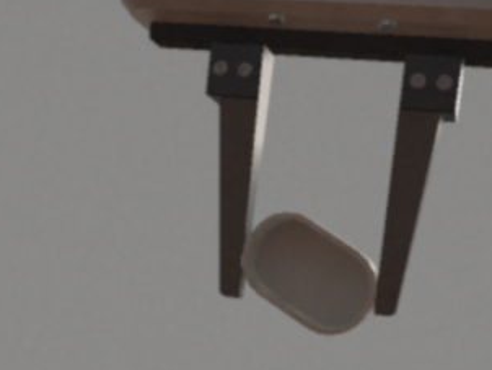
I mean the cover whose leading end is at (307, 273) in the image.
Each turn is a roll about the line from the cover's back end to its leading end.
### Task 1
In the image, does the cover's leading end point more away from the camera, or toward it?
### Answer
toward
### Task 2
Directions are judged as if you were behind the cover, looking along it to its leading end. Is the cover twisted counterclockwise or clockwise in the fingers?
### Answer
counterclockwise
